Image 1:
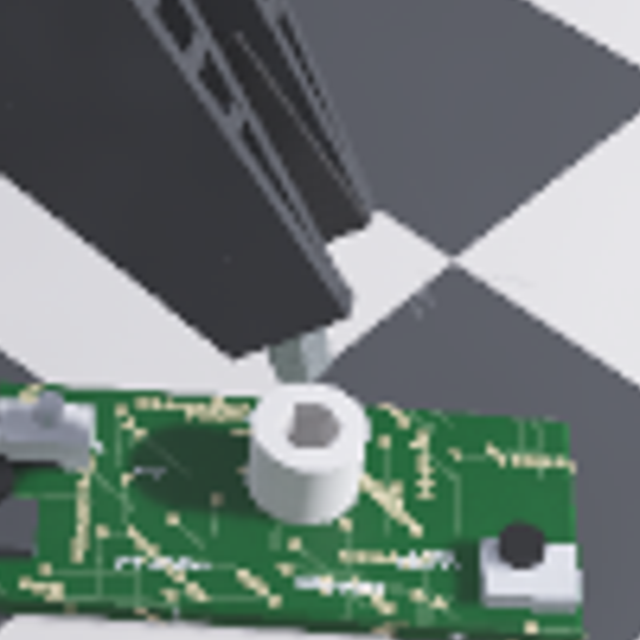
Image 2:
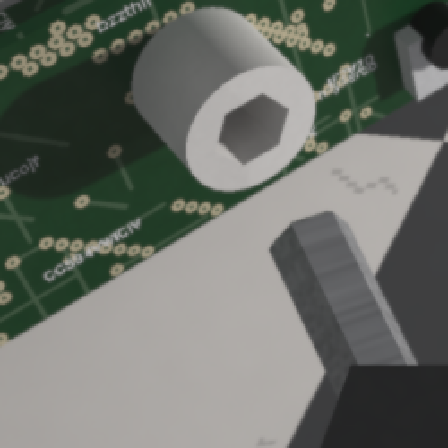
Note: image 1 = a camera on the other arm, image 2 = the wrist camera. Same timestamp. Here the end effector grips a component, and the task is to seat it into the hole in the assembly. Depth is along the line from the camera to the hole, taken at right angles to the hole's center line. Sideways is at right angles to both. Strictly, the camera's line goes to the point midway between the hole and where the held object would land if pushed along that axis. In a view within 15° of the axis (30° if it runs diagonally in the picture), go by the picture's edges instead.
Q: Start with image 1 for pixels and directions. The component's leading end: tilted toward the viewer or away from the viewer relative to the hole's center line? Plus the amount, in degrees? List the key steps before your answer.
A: Leading end at (300, 360)
10 mm back along its center line: (288, 314)
If it were straight, that would be at (309, 291)
The difference has a component of 21.0 px toward the viewer
At about 7.31 px/mm, that's 21.0 / 7.31 = 2.9 mm
Its tail end leans asin(2.9 / 10) = 17° that way, so its leading end points away from the viewer
So: Away, 17°

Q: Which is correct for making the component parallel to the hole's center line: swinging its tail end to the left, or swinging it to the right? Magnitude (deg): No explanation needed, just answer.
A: Right, 10°

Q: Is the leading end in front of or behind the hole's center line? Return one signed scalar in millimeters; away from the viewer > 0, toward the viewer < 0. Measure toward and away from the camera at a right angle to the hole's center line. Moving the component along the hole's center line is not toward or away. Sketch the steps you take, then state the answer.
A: Image 1: leading end at (300, 360), hole at (310, 426)
Image 2: leading end at (306, 232), hole at (252, 130)
Let g be the gap along the axis, d the offset away from image 1's camera, and s the offset to the right in image 1
s ≈ -2.0 mm
In image 1 it looks 6.5 mm out along the axis: 0.66 g + 0.75 d + 0.01 s = 6.5
In image 2 it looks 8.6 mm out along the axis: 0.74 g - 0.62 d + 0.26 s = 8.6
Solving: g = 11.3 mm, d = -1.2 mm
So: -1.2

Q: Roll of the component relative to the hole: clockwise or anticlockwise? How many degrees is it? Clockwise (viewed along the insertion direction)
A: Clockwise, 10°

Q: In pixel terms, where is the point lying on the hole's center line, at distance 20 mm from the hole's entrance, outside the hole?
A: (330, 295)

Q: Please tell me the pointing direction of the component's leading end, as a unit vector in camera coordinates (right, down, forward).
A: [0.16, 0.28, 0.95]

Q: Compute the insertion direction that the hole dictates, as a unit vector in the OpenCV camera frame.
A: [-0.05, 0.52, 0.85]

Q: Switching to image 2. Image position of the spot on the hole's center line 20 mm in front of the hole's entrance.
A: (389, 276)

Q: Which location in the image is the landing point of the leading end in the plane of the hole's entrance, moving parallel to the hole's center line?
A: (233, 151)

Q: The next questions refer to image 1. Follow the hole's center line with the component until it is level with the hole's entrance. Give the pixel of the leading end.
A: (290, 432)

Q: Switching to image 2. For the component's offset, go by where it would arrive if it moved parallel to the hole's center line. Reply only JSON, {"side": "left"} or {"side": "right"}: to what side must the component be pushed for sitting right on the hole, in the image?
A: {"side": "right"}

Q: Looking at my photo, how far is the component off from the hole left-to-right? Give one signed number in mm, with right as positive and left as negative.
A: -2.4 mm
